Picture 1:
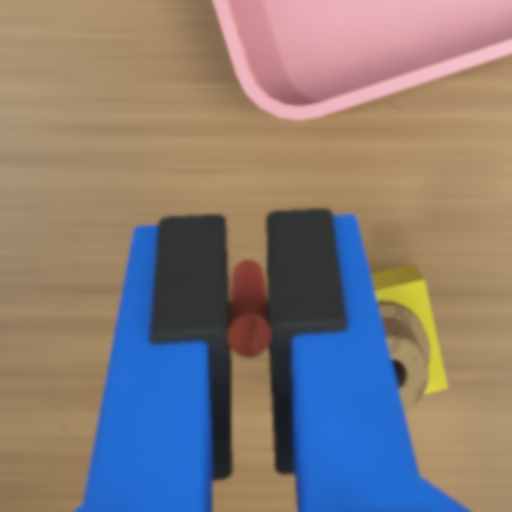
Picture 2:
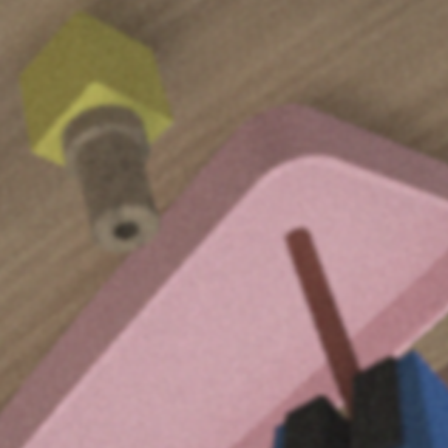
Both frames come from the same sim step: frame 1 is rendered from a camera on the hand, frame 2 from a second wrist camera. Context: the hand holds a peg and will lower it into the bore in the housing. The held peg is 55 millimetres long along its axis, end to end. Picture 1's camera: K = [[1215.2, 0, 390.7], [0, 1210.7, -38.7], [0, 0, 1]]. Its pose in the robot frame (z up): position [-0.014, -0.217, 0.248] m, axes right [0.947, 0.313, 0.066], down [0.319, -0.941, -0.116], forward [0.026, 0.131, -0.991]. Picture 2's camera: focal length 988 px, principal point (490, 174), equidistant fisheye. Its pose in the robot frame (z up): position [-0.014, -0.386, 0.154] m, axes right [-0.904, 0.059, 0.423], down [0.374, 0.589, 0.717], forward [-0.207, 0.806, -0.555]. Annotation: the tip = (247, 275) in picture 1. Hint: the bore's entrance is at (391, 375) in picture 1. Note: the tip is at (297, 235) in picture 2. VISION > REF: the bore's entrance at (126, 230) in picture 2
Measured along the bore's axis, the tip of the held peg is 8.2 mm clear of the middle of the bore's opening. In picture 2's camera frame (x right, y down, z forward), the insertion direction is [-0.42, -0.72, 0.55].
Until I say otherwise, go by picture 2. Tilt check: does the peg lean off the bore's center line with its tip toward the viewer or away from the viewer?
Toward
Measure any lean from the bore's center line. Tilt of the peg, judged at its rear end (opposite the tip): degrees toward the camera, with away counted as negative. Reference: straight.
-2.0°
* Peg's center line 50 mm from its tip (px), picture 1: (249, 329)
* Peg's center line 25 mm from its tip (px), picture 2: (340, 356)
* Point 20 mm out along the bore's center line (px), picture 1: (400, 405)
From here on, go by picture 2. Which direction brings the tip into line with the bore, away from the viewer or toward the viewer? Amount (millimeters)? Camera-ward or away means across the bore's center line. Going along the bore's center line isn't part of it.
Toward, 6.5 mm
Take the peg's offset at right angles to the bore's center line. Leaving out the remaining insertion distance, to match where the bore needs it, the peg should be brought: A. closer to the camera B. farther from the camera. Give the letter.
A
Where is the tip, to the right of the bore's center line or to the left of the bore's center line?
Right
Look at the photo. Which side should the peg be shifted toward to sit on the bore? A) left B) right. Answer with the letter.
A
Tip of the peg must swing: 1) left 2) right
1
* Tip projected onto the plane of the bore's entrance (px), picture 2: (283, 201)
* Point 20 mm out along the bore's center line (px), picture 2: (153, 323)
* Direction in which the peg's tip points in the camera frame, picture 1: [-0.12, 0.13, 0.98]
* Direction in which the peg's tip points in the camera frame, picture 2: [-0.38, -0.75, 0.54]
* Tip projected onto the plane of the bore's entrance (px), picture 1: (250, 268)
